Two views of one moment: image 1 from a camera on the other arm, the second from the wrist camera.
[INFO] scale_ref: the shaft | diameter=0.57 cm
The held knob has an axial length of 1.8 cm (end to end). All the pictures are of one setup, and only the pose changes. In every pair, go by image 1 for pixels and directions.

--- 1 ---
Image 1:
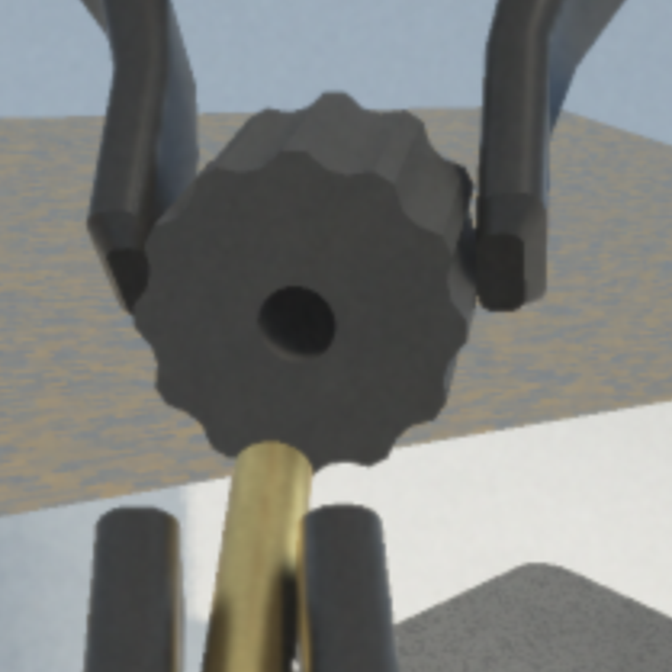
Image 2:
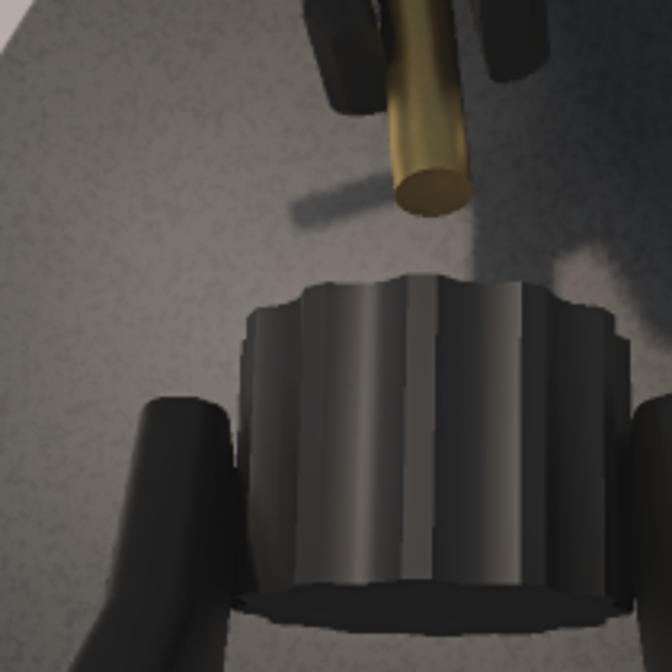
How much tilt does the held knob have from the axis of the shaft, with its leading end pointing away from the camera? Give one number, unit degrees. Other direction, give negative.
-11.3
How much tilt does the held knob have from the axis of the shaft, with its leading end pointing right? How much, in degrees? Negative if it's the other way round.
-8.0
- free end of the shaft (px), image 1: (272, 474)
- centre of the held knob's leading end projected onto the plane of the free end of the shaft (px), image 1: (282, 440)
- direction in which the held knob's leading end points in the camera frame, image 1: [-0.21, 0.55, -0.81]

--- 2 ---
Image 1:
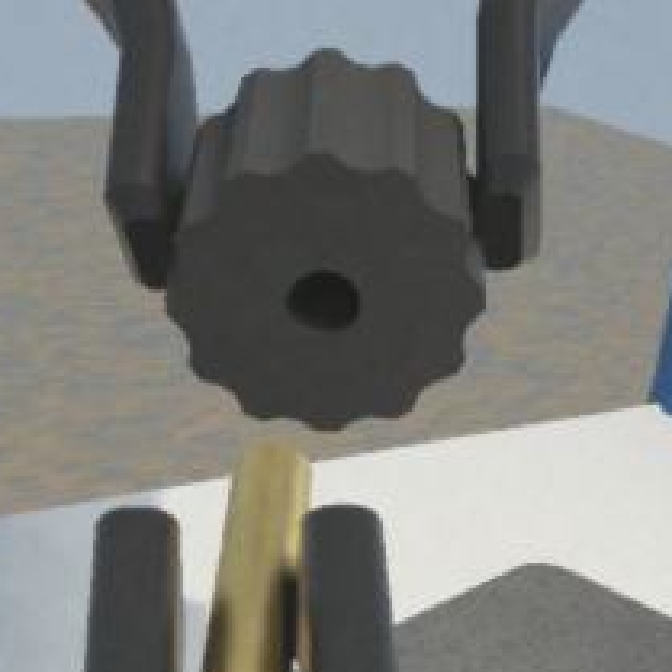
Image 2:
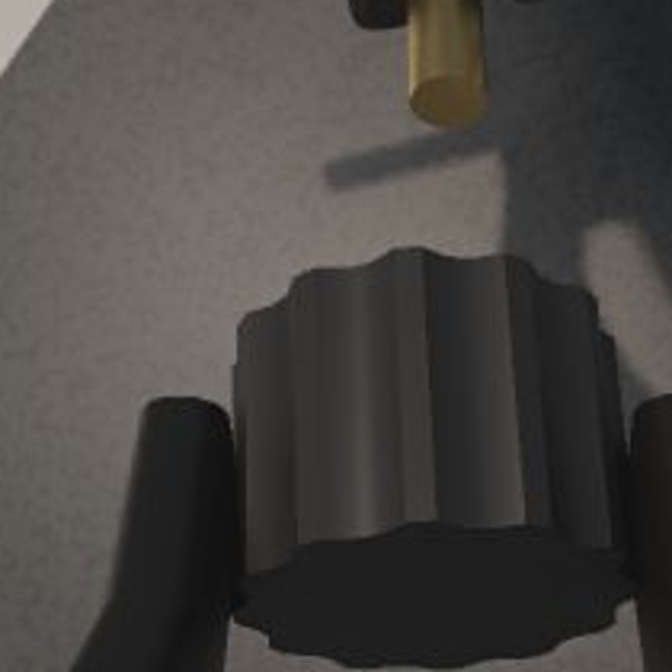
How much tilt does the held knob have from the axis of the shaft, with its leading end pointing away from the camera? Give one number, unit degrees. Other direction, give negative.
-0.2
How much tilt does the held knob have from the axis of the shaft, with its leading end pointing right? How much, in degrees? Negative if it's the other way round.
1.3
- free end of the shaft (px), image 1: (272, 474)
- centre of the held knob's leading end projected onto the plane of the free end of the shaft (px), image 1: (305, 472)
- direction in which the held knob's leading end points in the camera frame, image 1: [-0.07, 0.72, -0.69]
